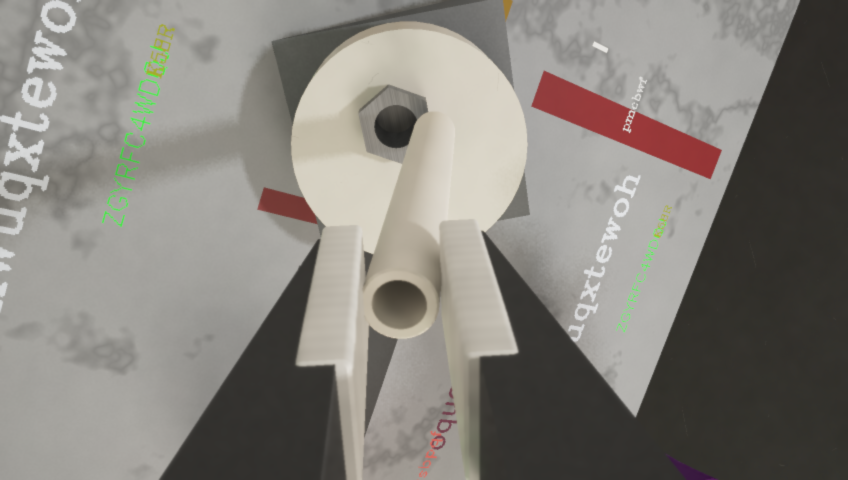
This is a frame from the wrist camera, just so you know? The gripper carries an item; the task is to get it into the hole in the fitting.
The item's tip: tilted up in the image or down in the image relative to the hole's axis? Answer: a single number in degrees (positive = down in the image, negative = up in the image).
0
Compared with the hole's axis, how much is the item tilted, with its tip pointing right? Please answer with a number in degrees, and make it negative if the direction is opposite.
6
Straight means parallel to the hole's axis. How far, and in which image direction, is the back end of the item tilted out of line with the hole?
6° to the left
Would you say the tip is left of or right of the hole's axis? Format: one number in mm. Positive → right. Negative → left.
11
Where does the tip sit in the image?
(434, 131)
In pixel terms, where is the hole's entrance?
(396, 126)
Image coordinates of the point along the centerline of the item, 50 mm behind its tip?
(423, 186)
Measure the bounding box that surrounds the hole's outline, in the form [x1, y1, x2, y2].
[374, 105, 418, 148]
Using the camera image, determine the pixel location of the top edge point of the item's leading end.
(434, 111)
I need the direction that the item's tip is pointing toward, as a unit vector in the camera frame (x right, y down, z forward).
[0.06, -0.38, 0.92]
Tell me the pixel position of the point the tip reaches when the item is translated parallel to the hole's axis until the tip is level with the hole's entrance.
(432, 125)
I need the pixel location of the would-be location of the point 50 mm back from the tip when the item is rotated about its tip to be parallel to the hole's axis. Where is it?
(448, 185)
